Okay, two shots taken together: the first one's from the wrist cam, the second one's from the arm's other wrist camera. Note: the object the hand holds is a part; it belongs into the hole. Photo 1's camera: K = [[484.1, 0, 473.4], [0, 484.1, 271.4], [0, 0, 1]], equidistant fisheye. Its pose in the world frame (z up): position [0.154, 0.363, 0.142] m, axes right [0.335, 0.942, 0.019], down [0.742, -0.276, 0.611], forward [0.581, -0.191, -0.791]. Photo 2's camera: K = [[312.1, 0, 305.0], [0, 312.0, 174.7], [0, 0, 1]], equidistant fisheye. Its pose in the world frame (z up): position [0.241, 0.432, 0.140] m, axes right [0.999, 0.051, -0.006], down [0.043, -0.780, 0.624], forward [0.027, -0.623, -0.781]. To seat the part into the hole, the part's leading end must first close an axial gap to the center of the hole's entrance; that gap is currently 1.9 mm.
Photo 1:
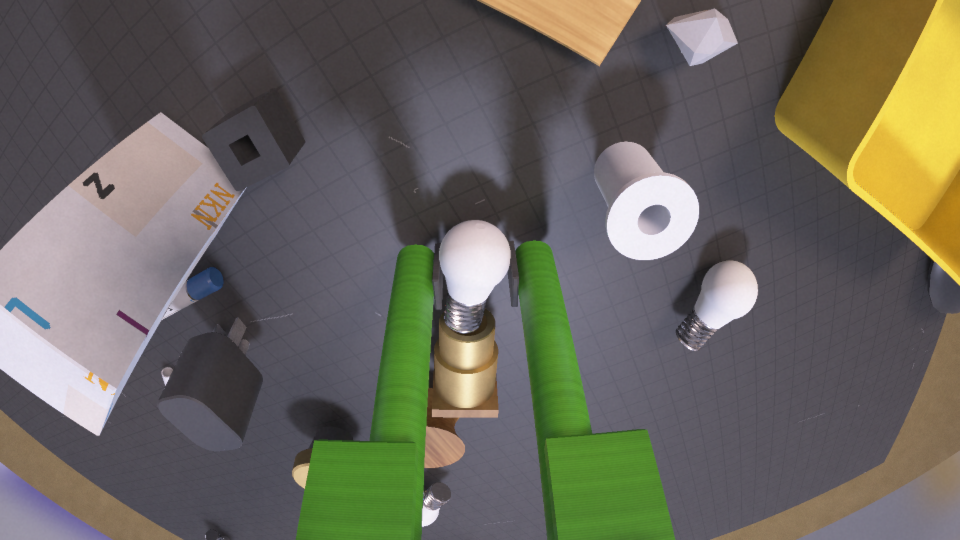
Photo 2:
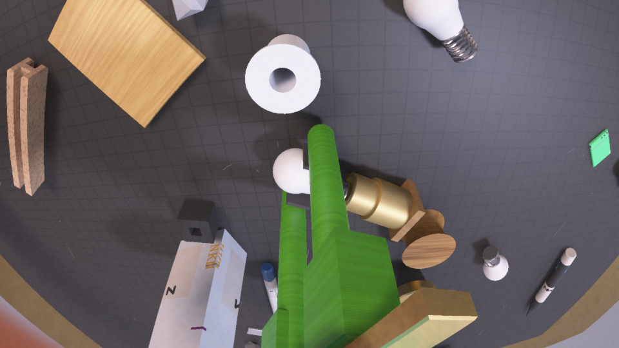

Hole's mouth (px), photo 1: (467, 321)
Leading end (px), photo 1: (462, 320)
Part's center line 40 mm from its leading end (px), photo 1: (480, 227)
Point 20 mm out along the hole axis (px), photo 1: (468, 278)
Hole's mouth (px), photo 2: (346, 190)
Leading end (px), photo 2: (342, 192)
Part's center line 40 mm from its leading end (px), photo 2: (276, 161)
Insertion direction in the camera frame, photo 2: [0.91, 0.33, 0.25]
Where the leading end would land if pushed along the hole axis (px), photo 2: (345, 193)
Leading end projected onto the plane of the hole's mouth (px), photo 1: (462, 324)
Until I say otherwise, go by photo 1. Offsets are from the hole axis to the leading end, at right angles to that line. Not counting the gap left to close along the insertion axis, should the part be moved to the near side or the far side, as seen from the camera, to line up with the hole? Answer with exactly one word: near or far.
far
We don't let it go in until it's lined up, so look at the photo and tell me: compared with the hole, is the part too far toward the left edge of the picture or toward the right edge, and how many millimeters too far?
Toward the left edge, 1.7 mm
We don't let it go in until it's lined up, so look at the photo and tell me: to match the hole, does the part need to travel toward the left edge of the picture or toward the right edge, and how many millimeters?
Toward the right edge, 1.7 mm
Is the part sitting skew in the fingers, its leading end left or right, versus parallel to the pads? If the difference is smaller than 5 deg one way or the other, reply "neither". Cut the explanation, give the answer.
Left
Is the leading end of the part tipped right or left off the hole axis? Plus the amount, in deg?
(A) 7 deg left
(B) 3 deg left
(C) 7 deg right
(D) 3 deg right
A
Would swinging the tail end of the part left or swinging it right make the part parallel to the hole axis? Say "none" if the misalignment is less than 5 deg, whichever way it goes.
Left
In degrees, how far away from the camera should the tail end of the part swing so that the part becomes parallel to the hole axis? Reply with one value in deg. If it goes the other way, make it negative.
0
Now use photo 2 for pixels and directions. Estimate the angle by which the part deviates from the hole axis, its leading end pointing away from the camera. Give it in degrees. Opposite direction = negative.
4
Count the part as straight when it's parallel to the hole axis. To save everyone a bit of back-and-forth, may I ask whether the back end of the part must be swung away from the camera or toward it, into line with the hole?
Away
